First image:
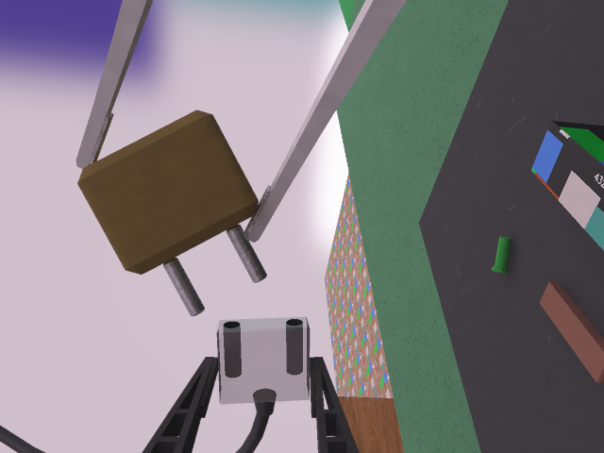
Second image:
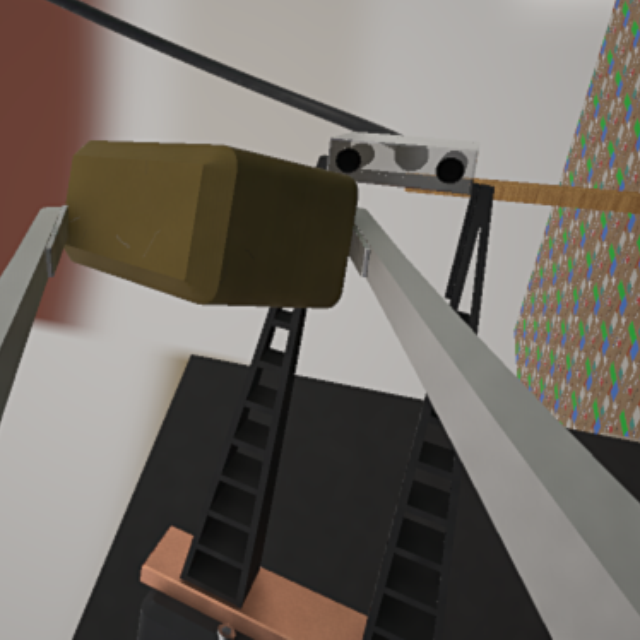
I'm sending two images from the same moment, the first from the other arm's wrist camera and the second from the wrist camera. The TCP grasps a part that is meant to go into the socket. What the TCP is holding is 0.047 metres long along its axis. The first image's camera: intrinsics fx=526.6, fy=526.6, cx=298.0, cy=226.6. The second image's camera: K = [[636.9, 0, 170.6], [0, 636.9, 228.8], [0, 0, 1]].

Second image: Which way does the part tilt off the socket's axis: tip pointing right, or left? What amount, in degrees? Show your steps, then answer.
Tip at [328, 238]
30 mm back along its center line: [209, 221]
If it were straight, that would be at [281, 279]
The difference has a component of 82.7 px left
At about 6.28 px/mm, that's 82.7 / 6.28 = 13.2 mm
Its rear end leans asin(13.2 / 30) = 26° that way, so its tip points right
So: right, 26°

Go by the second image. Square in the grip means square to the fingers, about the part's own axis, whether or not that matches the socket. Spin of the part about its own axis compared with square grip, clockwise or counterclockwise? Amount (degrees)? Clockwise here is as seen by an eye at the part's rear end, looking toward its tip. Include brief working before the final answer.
Across its tip, its midline runs from [326, 249] to [330, 227]
Square in the fingers, that would run from [328, 249] to [327, 227]
So it's rolled about 14° clockwise
So: clockwise, 14°

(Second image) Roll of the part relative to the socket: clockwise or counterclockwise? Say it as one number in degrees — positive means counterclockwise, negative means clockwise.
2

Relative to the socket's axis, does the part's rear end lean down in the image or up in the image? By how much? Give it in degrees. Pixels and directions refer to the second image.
up, 13°

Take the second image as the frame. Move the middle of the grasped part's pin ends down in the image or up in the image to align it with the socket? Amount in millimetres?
up, 12.7 mm

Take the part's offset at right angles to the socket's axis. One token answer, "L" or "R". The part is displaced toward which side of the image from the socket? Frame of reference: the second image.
L

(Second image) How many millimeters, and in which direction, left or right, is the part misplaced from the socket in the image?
9.7 mm, left

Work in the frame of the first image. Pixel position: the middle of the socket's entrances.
[263, 323]

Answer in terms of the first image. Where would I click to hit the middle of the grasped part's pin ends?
[229, 296]

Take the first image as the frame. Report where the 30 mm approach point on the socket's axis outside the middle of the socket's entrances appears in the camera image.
[261, 227]

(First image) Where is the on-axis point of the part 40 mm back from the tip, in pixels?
[158, 165]

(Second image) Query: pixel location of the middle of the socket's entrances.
[397, 165]

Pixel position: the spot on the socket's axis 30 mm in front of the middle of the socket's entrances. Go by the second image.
[372, 184]

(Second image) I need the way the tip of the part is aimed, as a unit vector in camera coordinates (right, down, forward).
[0.78, 0.10, 0.62]

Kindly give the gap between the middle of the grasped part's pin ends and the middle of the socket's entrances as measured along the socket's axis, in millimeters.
14.2 mm

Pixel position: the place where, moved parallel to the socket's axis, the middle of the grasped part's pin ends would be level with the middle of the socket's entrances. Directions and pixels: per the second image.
[343, 224]

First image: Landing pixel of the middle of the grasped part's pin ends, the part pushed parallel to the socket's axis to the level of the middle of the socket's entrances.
[231, 344]
